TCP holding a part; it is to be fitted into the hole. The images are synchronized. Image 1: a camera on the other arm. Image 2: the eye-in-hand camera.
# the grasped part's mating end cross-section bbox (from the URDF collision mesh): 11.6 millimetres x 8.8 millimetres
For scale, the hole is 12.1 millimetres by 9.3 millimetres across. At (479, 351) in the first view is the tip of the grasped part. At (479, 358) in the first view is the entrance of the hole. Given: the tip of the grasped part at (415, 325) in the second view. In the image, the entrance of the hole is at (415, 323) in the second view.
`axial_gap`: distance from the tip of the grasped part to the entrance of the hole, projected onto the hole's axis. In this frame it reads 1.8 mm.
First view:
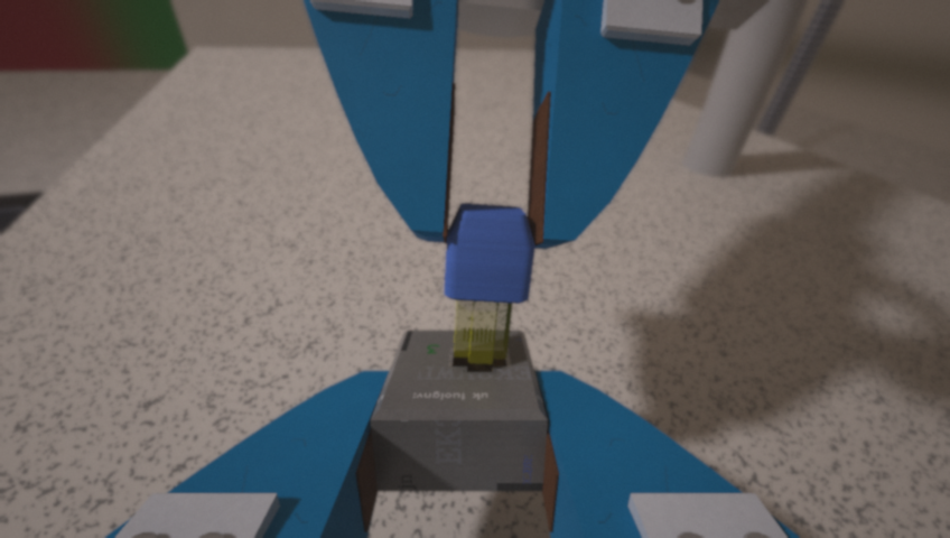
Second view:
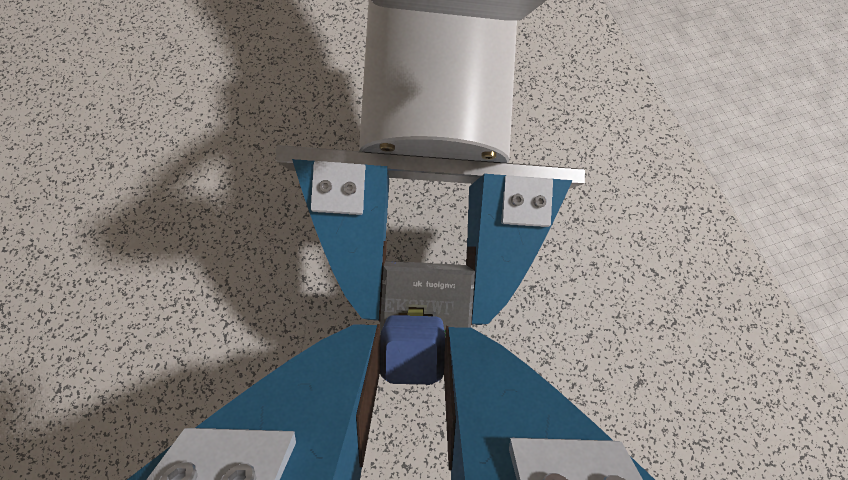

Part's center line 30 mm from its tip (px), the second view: (411, 359)
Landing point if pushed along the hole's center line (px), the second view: (415, 323)
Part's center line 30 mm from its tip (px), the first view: (490, 220)

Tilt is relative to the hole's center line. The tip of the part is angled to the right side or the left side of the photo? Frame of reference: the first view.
It is angled to the left side.

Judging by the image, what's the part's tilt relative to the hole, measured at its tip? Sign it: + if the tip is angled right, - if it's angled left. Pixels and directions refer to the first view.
-4°
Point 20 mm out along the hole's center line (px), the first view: (479, 275)
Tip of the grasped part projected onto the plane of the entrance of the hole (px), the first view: (479, 358)
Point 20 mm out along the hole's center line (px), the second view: (418, 343)

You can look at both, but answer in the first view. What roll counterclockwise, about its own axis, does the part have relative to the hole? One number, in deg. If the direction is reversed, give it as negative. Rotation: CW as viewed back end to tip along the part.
2

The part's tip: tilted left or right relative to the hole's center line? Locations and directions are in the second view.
Right

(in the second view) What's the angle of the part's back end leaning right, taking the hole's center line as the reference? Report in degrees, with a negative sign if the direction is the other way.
-4

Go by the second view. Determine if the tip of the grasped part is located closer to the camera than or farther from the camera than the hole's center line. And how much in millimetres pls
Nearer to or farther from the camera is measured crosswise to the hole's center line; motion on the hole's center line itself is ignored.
Farther, 0.1 mm
